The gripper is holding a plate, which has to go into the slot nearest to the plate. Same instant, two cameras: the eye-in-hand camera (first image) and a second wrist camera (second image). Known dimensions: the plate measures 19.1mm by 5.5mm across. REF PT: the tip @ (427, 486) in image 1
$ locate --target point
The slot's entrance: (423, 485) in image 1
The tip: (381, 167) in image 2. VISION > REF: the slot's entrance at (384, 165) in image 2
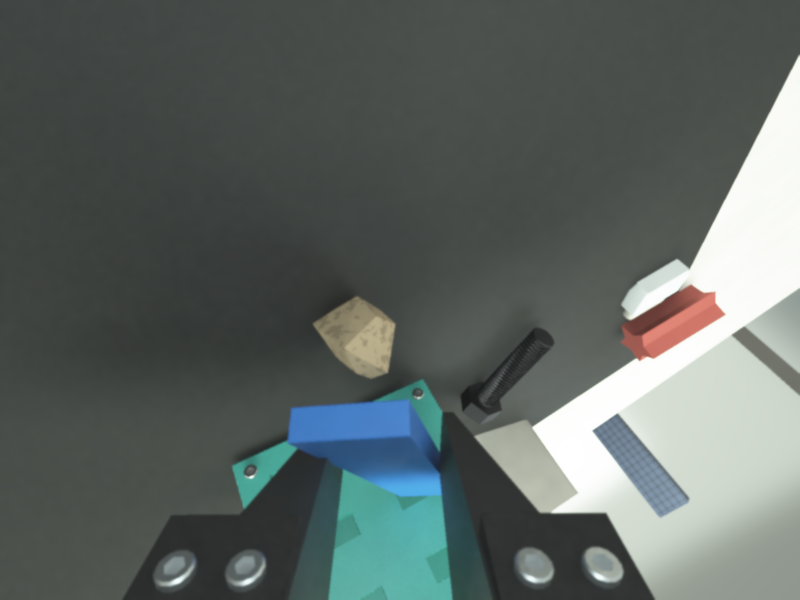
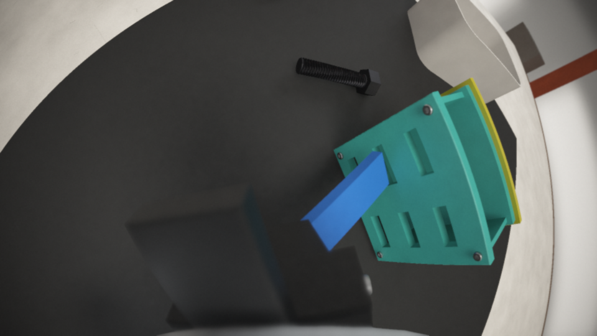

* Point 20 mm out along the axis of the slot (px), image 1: (430, 469)
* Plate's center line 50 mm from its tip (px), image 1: (402, 465)
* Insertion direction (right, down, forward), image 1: [-0.07, 0.60, 0.79]
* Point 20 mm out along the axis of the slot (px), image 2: (357, 178)
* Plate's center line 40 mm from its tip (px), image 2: (331, 220)
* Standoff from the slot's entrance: 4.5 mm
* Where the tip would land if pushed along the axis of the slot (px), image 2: (386, 164)
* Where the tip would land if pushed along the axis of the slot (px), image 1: (426, 489)

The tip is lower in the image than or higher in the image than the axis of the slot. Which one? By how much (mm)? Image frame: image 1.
Lower, 1.6 mm

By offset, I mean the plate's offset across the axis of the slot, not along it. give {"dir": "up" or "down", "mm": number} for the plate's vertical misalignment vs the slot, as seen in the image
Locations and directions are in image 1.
{"dir": "down", "mm": 1.6}

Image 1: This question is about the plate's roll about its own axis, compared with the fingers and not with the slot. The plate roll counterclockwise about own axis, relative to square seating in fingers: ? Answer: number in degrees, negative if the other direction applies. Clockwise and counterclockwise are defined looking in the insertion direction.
1

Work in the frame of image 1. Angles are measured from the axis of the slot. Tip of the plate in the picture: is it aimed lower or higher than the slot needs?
higher

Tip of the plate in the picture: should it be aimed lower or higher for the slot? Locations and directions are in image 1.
lower

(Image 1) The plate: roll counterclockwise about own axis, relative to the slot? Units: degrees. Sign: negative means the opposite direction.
-27

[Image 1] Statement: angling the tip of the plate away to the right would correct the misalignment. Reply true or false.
false

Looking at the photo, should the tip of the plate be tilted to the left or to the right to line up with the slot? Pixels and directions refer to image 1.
To the left.

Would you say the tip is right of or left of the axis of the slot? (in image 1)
Right

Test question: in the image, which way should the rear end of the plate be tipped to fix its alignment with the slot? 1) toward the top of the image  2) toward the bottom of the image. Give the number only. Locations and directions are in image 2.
1

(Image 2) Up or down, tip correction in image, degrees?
Down 16°
